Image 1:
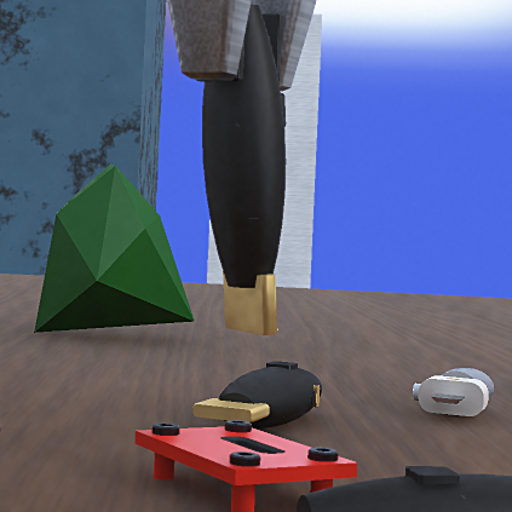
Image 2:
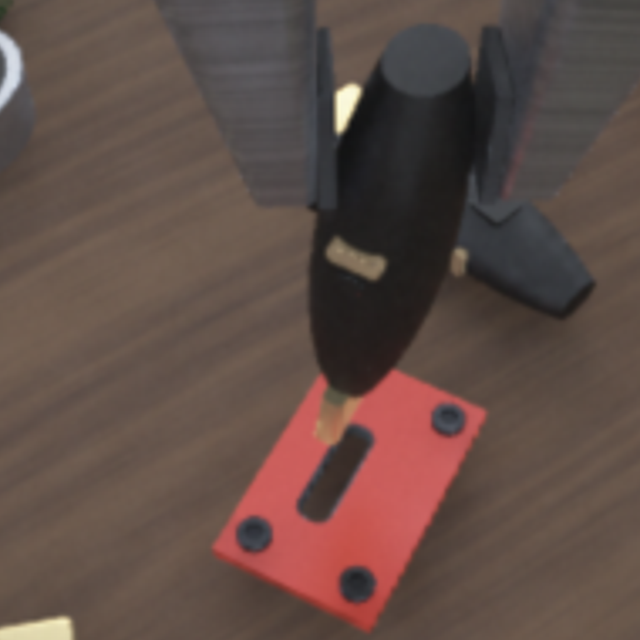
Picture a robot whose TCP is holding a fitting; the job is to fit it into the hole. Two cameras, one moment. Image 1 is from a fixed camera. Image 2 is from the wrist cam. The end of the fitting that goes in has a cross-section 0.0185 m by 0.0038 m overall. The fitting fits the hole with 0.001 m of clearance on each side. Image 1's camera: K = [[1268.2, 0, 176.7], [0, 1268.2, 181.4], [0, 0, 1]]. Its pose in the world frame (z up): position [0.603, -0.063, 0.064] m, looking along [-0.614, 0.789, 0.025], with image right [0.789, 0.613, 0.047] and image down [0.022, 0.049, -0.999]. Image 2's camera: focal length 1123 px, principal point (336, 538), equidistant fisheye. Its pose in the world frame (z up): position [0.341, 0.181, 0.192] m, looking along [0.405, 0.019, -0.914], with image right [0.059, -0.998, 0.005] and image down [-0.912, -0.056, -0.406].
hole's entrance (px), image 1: (252, 444)
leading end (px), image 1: (250, 330)
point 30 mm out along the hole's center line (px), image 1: (258, 316)
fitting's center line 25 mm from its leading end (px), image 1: (246, 224)
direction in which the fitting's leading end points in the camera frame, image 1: [0.04, 1.00, 0.03]
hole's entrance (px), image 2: (336, 472)
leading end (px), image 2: (348, 399)
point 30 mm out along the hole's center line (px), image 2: (337, 385)
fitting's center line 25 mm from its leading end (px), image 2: (367, 315)
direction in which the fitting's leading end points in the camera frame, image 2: [-0.10, 0.36, 0.93]
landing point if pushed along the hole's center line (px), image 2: (346, 475)
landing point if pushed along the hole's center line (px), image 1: (245, 445)
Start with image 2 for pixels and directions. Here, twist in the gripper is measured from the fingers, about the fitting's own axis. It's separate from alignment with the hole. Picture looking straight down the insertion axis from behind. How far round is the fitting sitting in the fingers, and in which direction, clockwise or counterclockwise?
29° clockwise
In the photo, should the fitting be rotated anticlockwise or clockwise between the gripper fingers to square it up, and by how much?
It should be rotated 29° anticlockwise between the fingers.
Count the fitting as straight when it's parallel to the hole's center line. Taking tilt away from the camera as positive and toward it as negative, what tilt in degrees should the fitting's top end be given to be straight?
+2°
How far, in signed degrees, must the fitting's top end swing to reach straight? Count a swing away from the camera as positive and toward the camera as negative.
+2°
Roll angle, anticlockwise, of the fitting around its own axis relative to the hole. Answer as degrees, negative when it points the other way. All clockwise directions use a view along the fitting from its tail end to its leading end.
+2
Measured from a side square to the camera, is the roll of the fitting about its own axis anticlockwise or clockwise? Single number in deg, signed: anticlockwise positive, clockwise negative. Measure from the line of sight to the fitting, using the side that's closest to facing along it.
-14
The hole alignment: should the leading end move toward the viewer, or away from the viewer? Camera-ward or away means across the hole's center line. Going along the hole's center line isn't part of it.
away
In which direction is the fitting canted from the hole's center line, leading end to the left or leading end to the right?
left
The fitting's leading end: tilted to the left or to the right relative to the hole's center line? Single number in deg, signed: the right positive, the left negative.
-5
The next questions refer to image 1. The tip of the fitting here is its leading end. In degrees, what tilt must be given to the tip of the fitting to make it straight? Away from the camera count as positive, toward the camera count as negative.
-3°
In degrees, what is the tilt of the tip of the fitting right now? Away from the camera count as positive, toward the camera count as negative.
+3°
